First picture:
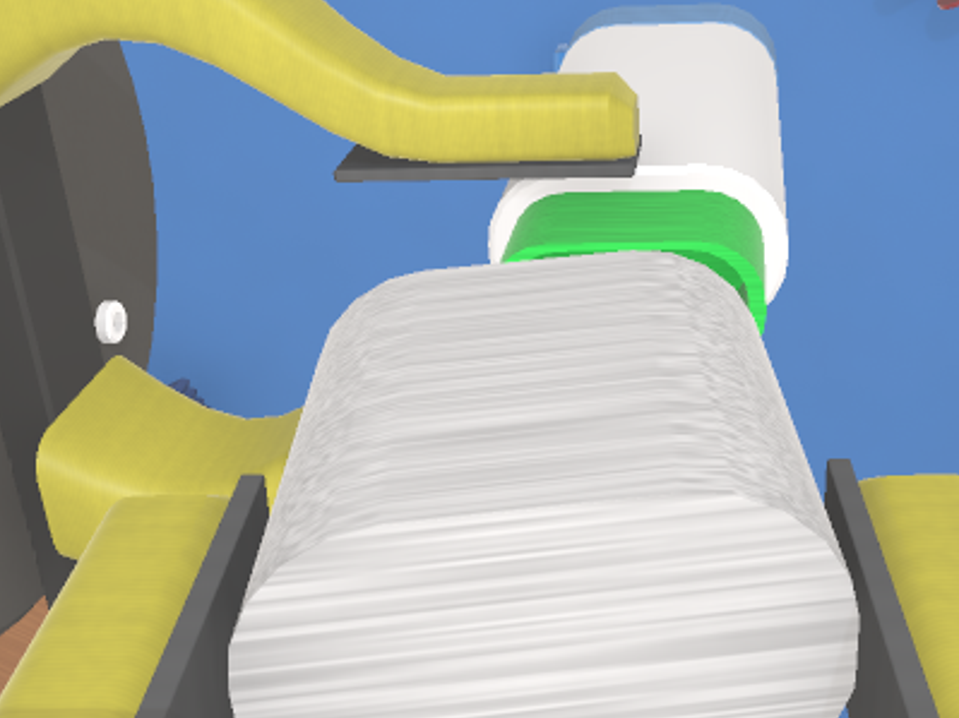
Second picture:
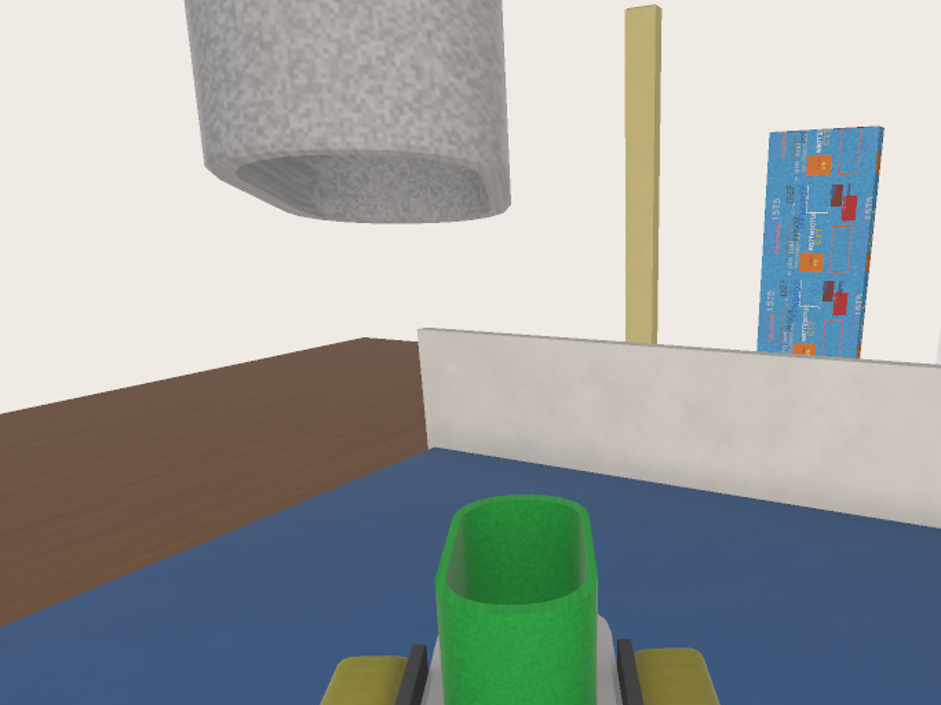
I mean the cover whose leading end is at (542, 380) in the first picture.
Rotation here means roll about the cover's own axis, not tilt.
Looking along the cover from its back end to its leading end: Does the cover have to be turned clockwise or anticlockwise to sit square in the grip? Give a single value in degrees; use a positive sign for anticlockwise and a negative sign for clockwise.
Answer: -4
